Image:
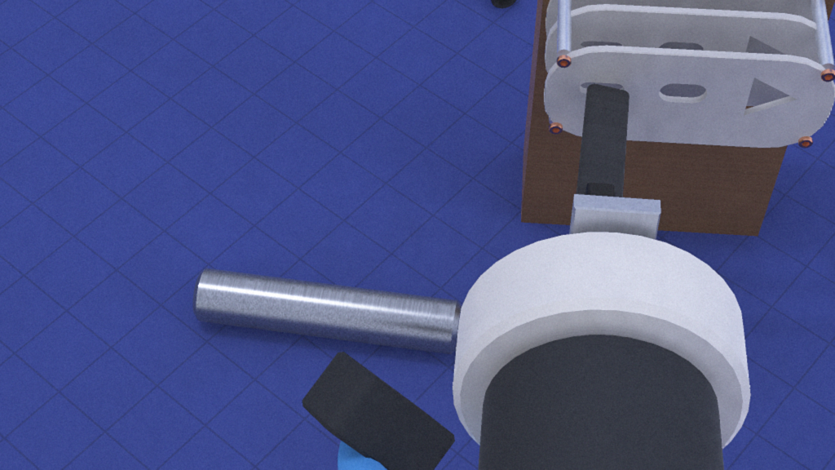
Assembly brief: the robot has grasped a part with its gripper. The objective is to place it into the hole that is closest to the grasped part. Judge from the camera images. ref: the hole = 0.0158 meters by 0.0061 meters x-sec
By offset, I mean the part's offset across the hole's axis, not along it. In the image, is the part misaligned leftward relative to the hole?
No

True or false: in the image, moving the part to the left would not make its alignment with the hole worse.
True

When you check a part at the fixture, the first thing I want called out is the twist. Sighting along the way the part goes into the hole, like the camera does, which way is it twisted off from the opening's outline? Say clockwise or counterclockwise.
clockwise

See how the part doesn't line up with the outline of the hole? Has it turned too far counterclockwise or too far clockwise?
clockwise

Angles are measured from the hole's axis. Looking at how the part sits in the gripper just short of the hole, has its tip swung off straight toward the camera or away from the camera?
Its tip has swung 9.0° away from the camera.

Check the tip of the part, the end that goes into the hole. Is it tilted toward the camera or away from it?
Away from it

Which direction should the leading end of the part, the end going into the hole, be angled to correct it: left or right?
left

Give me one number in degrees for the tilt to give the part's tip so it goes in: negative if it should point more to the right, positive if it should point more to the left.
+3.4°

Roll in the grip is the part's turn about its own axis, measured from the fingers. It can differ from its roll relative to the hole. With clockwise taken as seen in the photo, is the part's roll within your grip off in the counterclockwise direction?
No
